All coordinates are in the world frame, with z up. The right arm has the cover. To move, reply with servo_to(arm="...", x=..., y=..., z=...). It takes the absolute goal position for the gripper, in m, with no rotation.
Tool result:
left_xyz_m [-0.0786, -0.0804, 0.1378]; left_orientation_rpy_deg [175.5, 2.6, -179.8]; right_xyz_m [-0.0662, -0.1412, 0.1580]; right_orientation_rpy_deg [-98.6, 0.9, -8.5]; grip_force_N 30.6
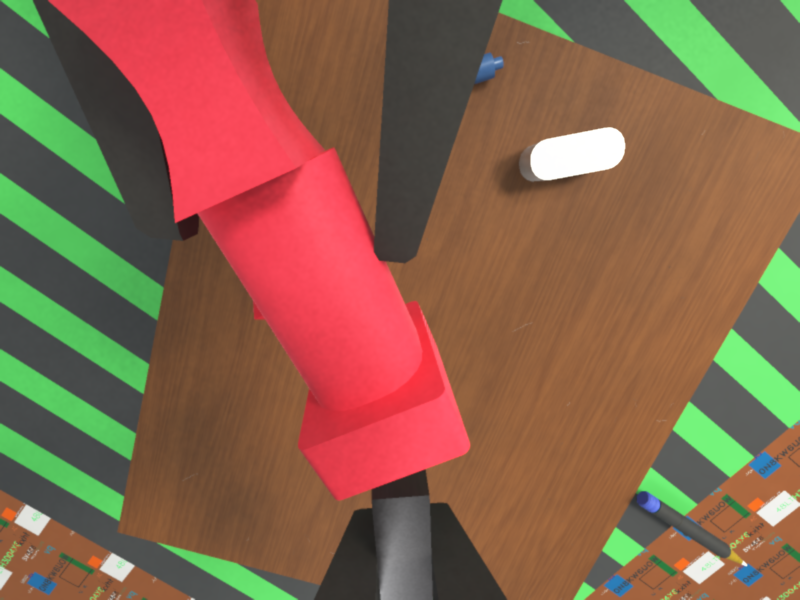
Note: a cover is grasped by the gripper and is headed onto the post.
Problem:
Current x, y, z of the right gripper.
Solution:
[-0.0662, -0.1412, 0.1580]
